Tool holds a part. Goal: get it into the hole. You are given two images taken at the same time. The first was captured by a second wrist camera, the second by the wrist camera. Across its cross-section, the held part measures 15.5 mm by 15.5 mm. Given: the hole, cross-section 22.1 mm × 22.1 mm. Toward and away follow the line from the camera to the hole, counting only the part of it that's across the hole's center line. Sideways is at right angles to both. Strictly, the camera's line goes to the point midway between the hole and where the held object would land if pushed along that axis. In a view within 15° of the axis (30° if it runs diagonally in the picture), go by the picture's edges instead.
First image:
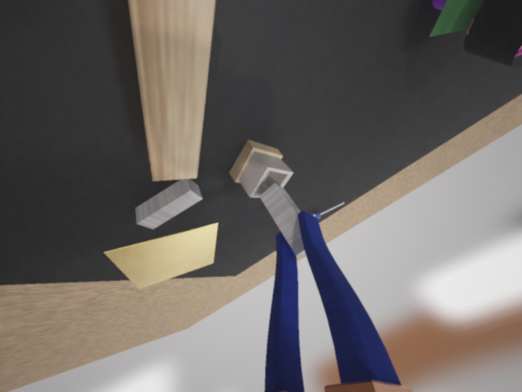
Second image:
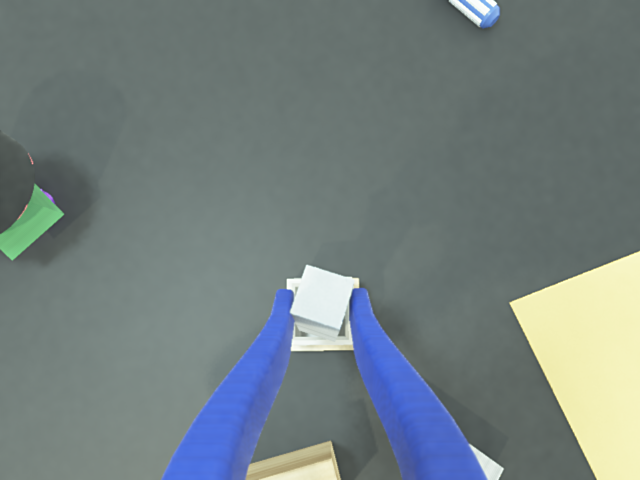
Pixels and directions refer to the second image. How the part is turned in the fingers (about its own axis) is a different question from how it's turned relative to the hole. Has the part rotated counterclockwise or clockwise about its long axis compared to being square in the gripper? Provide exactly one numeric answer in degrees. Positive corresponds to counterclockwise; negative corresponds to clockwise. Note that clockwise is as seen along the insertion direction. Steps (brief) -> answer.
Across its tip, its midline runs from (305, 312) to (340, 323)
Square in the fingers, that would run from (304, 318) to (341, 317)
So it's rolled about 19° clockwise
So: -19

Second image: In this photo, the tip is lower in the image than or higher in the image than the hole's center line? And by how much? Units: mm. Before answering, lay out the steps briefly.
Tip at (322, 318), hole at (319, 310)
Gap along the axis ≈ 6.4 mm
Pushed straight in, it lands at (324, 318)
Its miss has a component of 8.3 px toward the bottom of the picture
Scale that way ≈ 2.34 px/mm
Offset = 8.3 / 2.34 = 3.5 mm
So: lower, 3.5 mm

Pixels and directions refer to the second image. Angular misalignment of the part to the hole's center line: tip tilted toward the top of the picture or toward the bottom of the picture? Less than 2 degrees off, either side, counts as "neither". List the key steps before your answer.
Tip at (322, 318)
30 mm back along its center line: (322, 306)
If it were straight, that would be at (313, 313)
The difference has a component of 6.6 px toward the top of the picture
At about 2.93 px/mm, that's 6.6 / 2.93 = 2.3 mm
Its back end leans asin(2.3 / 30) = 4° that way, so its tip points toward the bottom of the picture
So: down

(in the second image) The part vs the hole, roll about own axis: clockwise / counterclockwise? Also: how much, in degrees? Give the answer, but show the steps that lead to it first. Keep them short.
Across its tip, its midline runs from (305, 312) to (340, 323)
Matched to the hole, that would run from (304, 318) to (341, 317)
So it's rolled about 19° clockwise
So: clockwise, 19 degrees

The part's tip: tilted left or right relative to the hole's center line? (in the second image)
left

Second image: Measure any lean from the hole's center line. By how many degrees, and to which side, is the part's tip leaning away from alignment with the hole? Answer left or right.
6 degrees, left
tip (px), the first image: (271, 191)
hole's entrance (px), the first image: (272, 184)
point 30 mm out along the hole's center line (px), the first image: (293, 212)
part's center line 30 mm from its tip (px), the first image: (293, 224)
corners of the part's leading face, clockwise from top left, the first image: (259, 196), (274, 182), (283, 187), (269, 200)
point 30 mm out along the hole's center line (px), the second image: (309, 304)
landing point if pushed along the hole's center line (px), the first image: (267, 186)

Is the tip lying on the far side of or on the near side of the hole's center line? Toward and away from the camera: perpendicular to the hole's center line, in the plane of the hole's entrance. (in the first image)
near side

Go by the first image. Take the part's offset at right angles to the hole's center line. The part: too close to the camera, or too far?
Too close
